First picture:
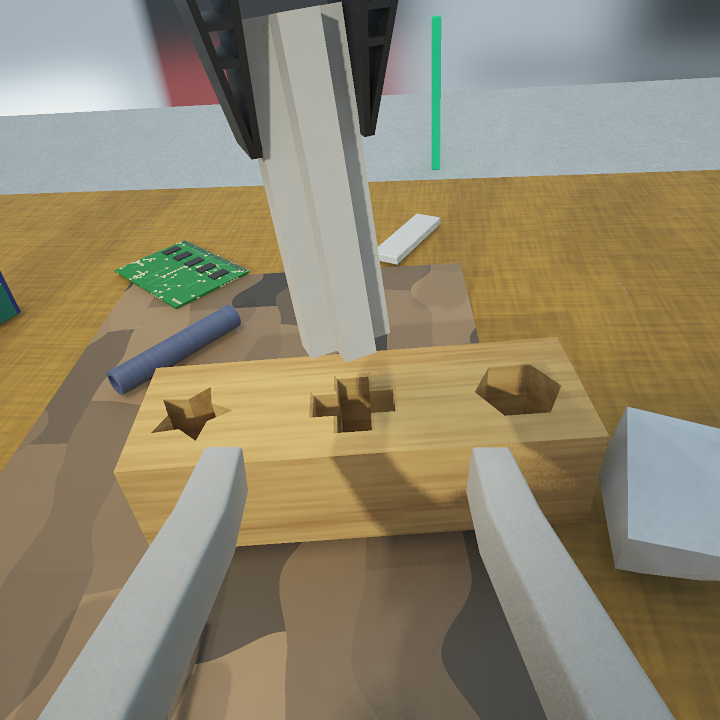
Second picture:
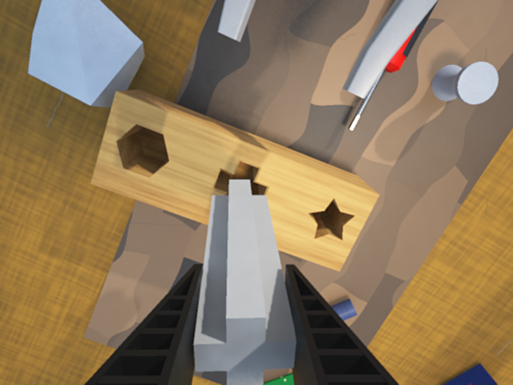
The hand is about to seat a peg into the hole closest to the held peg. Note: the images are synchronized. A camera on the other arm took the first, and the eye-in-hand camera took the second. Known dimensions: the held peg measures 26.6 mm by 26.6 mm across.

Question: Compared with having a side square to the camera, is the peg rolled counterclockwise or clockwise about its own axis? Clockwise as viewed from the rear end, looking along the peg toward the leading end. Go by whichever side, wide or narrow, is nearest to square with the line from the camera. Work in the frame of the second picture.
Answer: Clockwise
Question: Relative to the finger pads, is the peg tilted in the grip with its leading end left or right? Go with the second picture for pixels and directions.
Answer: Left
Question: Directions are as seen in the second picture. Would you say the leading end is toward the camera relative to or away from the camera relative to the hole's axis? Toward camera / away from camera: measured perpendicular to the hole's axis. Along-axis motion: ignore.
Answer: Away
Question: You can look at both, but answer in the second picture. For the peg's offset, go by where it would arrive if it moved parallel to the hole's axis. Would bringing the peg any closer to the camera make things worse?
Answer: No
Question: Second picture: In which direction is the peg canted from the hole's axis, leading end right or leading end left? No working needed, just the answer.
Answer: Left
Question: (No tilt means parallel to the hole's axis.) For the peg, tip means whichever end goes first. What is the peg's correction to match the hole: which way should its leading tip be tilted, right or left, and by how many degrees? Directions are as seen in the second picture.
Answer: Right, 2 degrees
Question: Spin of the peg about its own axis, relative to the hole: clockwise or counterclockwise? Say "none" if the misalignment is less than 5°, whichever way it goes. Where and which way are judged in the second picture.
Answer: Counterclockwise
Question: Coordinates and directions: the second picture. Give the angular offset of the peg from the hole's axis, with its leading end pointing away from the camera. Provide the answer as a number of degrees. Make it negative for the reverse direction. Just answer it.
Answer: -7
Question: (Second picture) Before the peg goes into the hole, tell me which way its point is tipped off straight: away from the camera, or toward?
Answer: Toward
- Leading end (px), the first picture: (346, 339)
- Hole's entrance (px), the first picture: (353, 401)
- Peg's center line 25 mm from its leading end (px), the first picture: (332, 266)
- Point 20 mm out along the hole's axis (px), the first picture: (348, 354)
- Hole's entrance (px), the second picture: (240, 187)
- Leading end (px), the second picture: (239, 204)
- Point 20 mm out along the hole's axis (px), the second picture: (239, 199)
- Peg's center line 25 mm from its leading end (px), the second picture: (240, 230)
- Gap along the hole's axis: 25.5 mm
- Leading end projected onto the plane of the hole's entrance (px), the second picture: (240, 189)
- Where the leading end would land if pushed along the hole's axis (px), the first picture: (352, 399)
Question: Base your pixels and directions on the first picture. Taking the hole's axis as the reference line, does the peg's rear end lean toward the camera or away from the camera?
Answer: Away
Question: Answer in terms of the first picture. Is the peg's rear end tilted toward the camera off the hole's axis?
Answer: No
